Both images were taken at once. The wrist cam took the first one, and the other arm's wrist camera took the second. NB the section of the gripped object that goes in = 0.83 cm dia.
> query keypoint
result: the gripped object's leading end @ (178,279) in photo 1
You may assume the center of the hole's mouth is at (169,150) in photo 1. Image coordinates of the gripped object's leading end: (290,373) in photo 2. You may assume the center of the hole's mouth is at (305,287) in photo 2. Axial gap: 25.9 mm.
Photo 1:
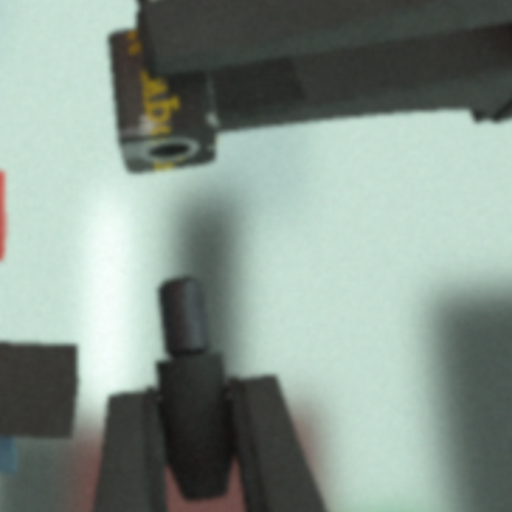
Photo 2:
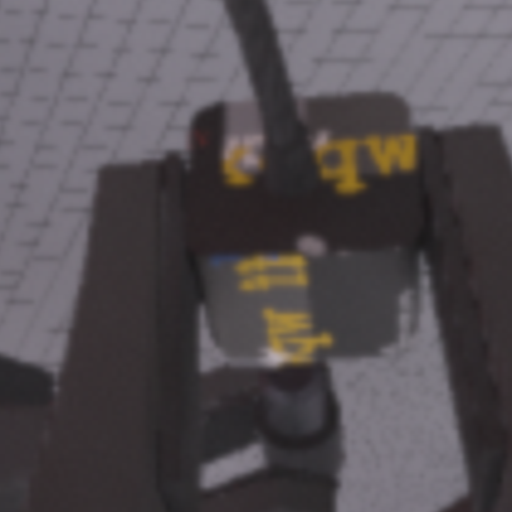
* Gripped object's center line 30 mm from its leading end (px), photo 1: (199,446)
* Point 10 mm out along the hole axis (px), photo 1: (175,199)
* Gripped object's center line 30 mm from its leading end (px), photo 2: (304,452)
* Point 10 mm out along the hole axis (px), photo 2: (310,327)
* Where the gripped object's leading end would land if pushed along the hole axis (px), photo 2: (274,279)
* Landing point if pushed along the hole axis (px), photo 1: (161,145)

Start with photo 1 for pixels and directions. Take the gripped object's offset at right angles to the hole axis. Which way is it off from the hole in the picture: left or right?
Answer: Left

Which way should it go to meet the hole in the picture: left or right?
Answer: Right

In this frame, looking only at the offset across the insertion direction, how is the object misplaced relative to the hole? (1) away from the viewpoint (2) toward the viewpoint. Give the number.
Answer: 2

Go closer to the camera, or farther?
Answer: Farther.
